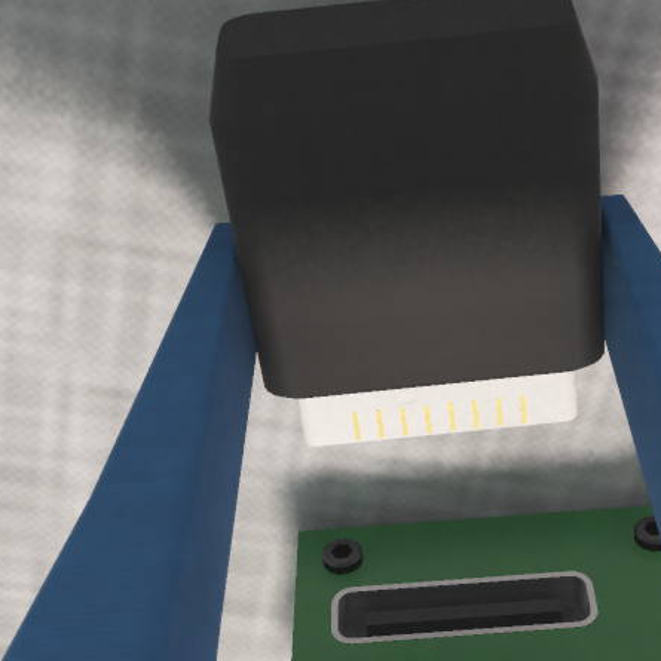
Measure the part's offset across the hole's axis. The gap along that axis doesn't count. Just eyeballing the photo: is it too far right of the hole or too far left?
It's too far left.
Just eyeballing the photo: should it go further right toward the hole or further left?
It should go further right.
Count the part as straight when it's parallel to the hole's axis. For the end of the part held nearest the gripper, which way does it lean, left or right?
left
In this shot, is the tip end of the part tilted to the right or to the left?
It's tilted to the right.
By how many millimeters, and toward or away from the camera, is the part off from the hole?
1.1 mm away from the camera.
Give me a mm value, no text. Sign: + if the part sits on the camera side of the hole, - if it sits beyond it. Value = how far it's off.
-1.1
